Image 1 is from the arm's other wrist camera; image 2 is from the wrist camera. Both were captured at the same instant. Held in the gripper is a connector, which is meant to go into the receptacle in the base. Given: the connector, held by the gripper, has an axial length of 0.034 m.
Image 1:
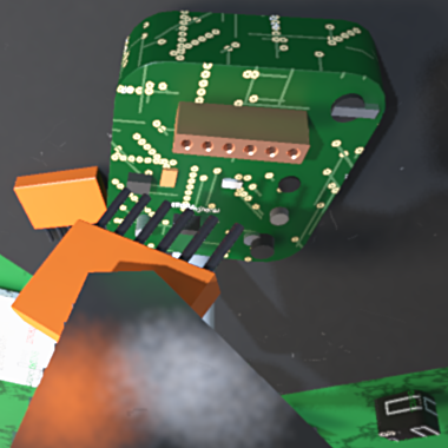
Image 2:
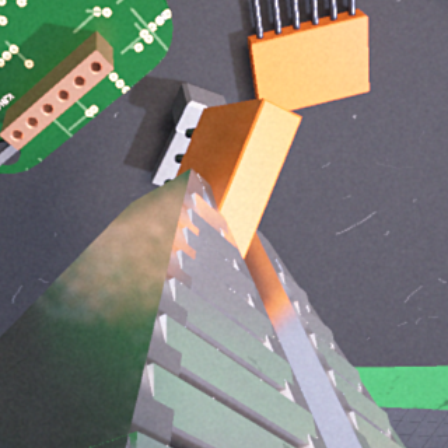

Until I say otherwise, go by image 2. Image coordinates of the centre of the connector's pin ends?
(163, 196)
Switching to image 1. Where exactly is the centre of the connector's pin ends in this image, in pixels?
(178, 207)
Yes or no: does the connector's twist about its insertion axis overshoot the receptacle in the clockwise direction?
No
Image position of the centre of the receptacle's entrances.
(238, 148)
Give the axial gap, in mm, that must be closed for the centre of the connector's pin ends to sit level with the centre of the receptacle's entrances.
36 mm
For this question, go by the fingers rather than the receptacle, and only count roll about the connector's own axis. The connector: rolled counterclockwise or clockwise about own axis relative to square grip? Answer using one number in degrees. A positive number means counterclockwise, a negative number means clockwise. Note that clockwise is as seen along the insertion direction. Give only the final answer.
15
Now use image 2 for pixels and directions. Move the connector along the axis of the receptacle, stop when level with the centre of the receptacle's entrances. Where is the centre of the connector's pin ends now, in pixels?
(149, 109)
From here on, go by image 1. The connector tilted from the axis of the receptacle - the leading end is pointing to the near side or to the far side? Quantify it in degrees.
9° to the near side
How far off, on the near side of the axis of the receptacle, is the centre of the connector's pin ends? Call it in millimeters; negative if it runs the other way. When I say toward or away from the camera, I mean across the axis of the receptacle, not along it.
18
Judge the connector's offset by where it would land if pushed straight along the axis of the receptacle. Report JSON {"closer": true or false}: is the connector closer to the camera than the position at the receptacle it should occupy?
{"closer": true}
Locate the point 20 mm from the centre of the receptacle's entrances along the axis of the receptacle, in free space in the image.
(238, 210)
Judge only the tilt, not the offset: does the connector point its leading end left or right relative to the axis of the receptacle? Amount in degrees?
30° right
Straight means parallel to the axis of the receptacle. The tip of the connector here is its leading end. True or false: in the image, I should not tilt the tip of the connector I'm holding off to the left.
False
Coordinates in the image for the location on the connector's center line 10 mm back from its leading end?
(148, 247)
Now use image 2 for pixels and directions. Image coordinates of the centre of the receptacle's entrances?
(55, 102)
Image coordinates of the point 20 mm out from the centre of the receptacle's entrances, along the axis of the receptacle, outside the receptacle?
(49, 146)
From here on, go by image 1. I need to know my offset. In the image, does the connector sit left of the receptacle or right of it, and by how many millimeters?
Left of it, 12 mm
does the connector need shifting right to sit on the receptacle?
yes
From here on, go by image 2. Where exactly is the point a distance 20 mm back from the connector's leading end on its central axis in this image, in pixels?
(201, 207)
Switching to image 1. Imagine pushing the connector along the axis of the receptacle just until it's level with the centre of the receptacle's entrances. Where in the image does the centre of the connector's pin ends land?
(188, 86)
